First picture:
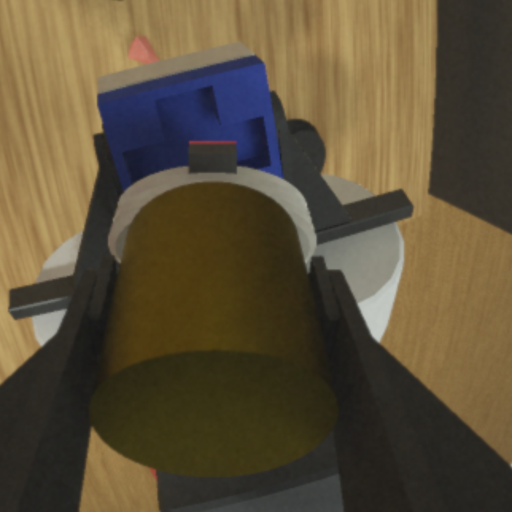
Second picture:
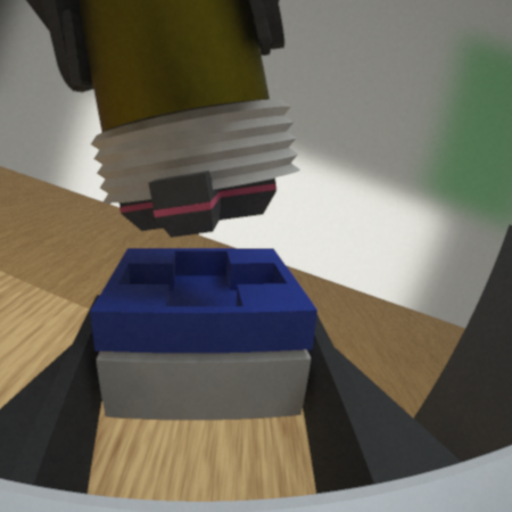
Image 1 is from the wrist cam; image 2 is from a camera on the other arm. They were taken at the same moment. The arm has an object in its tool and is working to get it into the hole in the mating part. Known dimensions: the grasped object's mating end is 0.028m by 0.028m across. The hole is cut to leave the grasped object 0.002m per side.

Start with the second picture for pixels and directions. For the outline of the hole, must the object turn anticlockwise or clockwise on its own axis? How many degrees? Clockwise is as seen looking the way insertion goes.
Anticlockwise, 11 deg
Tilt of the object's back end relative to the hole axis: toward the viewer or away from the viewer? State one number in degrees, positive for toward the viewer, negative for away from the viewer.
0
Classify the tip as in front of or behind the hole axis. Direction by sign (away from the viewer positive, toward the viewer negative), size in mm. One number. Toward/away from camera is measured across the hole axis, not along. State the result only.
-3.1
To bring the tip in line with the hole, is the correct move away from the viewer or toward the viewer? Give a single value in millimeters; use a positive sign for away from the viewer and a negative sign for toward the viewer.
3.1
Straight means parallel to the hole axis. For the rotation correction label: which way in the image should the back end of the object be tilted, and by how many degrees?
Right, 10°
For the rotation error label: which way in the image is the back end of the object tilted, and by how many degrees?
Left, 10°
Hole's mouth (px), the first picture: (199, 159)
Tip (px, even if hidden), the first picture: (211, 195)
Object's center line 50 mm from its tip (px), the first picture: (213, 388)
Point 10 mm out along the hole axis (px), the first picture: (207, 178)
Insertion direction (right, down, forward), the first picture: [-0.15, -0.45, 0.88]
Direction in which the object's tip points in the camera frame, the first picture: [0.03, -0.48, 0.88]
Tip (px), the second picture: (203, 218)
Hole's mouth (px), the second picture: (202, 273)
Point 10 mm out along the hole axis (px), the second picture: (202, 224)
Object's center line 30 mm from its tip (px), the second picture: (174, 58)
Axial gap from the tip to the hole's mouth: 11.7 mm
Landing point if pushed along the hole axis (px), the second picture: (203, 278)
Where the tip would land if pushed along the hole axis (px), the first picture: (202, 171)
